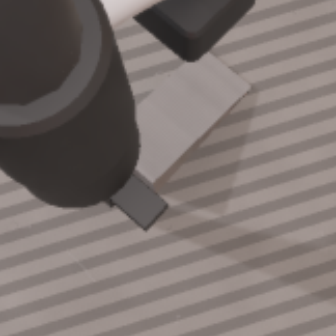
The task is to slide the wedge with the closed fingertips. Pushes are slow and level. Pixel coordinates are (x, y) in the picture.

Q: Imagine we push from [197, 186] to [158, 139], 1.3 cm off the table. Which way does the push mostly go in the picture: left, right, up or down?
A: up

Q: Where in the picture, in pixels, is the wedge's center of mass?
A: [166, 128]

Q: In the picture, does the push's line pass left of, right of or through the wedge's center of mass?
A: Left of it

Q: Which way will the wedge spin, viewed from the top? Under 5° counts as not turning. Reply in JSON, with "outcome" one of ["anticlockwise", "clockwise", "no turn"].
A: {"outcome": "clockwise"}
